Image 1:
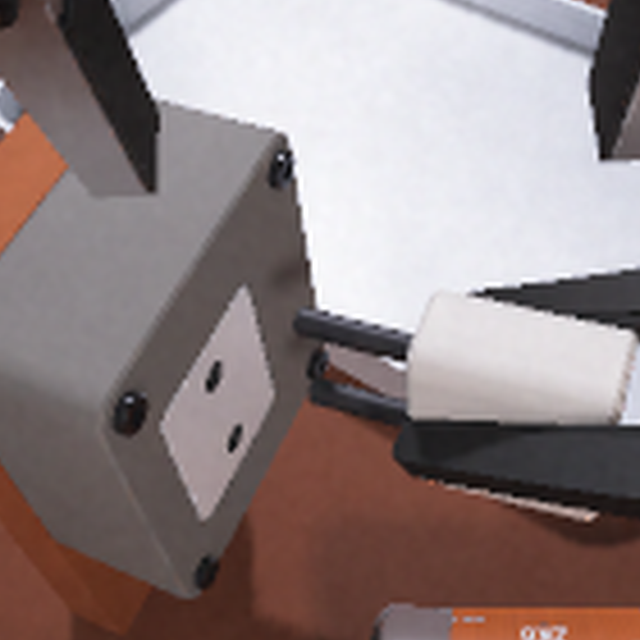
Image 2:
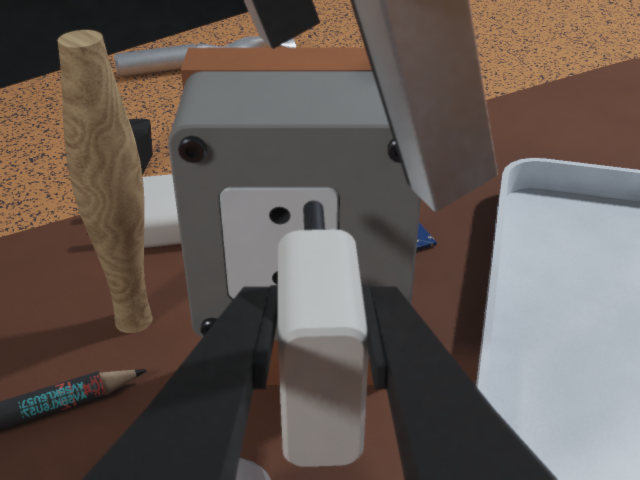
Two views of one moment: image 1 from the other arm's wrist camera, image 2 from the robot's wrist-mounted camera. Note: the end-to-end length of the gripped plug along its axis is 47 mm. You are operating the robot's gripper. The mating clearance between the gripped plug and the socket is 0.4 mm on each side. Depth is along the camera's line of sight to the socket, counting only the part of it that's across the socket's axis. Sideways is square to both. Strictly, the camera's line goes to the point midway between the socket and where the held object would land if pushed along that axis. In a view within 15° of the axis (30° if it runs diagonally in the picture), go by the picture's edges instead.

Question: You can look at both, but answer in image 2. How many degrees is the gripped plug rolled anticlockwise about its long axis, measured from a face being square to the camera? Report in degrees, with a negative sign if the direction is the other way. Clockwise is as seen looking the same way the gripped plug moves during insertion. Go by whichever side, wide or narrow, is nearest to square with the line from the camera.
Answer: -3
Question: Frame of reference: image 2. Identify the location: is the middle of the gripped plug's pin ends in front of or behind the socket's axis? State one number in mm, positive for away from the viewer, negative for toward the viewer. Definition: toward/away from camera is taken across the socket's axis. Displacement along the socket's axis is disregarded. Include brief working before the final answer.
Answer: Image 2: tip at [313, 242], socket at [280, 247]
Image 1: tip at [305, 356], socket at [225, 408]
Let g be the gap along the axis, d the offset away from image 2's camera, and s the offset to the right in image 2
s ≈ 7.4 mm
In image 2 it looks -1.6 mm out along the axis: 0.61 g + 0.79 d - 0.03 s = -1.6
In image 1 it looks 8.5 mm out along the axis: 0.93 g + 0.32 d + 0.17 s = 8.5
Solving: g = 11.4 mm, d = -10.6 mm
=> -10.6
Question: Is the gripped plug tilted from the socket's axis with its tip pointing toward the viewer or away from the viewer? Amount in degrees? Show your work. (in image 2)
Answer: Tip at [313, 242]
30 mm back along its center line: [319, 337]
If it were straight, that would be at [312, 337]
The difference has a component of 0.3 px toward the viewer
At about 3.79 px/mm, that's 0.3 / 3.79 = 0.1 mm
Its rear end leans asin(0.1 / 30) = 0° that way
=> 0°
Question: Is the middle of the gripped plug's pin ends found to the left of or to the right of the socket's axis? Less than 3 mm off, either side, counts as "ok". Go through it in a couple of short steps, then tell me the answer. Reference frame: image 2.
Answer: Tip at [313, 242], socket at [280, 247]
Gap along the axis ≈ 11.4 mm
Pushed straight in, it lands at [313, 213]
Its miss has a component of 31.4 px to the right
Scale that way ≈ 4.22 px/mm
Offset = 31.4 / 4.22 = 7.4 mm
=> Right
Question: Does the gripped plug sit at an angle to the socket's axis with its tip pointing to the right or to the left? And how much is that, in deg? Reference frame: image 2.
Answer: Left, 3°
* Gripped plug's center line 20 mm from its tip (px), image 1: [433, 390]
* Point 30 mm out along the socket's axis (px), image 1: [404, 469]
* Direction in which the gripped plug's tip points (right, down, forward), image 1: [-0.94, -0.17, 0.30]
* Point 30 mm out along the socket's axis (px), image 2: [275, 334]
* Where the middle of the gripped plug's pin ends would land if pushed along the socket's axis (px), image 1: [237, 333]
